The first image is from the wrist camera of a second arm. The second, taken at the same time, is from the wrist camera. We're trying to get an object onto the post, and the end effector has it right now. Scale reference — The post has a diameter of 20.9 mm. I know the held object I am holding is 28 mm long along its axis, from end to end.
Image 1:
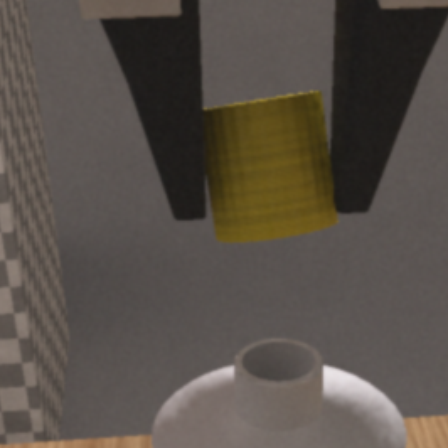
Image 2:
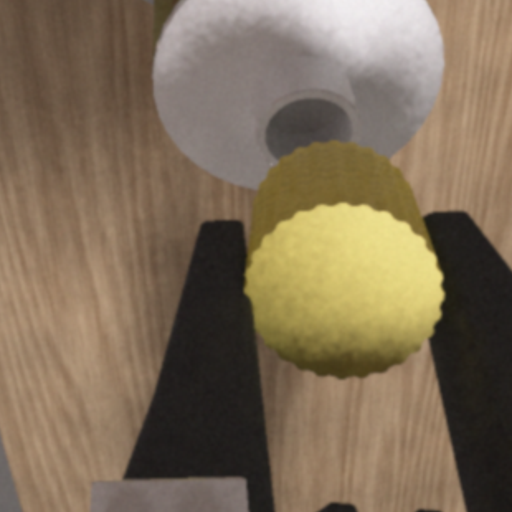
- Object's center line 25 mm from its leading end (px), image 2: (341, 284)
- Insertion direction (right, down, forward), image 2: [0.03, -0.58, 0.81]
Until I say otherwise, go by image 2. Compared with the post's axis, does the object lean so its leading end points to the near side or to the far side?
Far side
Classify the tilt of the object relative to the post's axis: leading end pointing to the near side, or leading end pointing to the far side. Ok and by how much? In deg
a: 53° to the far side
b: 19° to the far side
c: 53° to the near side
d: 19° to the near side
b
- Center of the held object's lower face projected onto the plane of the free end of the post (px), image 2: (309, 113)
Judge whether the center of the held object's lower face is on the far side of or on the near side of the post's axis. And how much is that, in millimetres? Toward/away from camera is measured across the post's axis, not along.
Near side, 5 mm
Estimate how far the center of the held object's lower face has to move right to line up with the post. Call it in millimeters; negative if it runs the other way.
-1
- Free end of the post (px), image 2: (308, 134)
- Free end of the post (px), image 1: (278, 360)
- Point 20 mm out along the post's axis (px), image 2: (322, 198)
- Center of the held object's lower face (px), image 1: (277, 230)
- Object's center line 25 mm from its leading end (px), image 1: (260, 114)
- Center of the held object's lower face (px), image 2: (333, 217)
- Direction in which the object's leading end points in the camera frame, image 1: [0.15, 0.95, 0.27]
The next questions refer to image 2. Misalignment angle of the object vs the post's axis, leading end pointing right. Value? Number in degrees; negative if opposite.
+3
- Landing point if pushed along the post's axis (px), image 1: (276, 349)
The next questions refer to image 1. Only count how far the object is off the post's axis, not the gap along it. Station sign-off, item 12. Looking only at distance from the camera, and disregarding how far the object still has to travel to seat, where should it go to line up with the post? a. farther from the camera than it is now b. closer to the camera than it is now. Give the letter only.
b
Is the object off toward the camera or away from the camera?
away from the camera
